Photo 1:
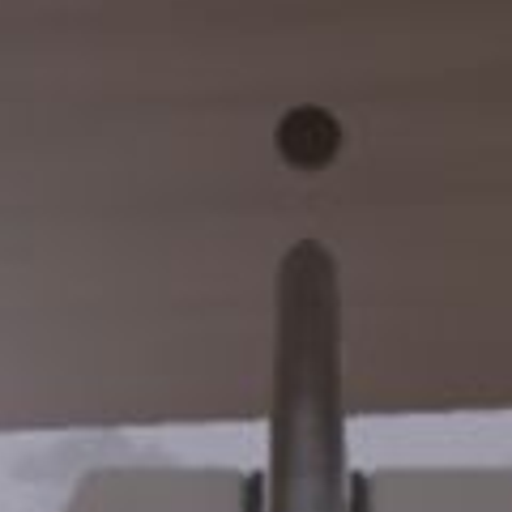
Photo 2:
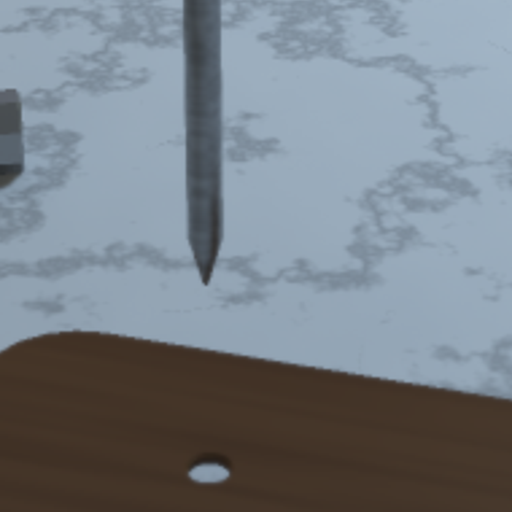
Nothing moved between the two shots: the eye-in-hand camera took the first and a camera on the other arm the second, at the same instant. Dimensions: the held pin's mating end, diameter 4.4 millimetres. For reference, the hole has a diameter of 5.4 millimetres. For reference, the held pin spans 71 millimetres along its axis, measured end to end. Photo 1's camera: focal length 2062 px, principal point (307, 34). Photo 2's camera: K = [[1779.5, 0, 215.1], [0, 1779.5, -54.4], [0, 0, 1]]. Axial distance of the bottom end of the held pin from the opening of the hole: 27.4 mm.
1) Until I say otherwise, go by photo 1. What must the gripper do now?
It's lined up and straight, so push it straight in.
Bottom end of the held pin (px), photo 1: (307, 241)
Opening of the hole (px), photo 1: (309, 137)
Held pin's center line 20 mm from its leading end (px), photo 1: (307, 348)
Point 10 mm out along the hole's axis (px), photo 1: (309, 173)
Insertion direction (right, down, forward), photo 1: [0.00, -0.24, 0.97]
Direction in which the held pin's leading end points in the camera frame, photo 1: [0.00, -0.24, 0.97]
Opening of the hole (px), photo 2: (209, 467)
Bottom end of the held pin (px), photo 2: (206, 283)
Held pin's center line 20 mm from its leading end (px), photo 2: (203, 137)
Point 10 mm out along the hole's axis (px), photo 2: (208, 401)
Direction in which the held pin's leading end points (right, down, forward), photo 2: [0.01, 0.94, 0.34]
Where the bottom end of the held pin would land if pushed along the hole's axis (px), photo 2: (208, 469)
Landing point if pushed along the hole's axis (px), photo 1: (307, 131)
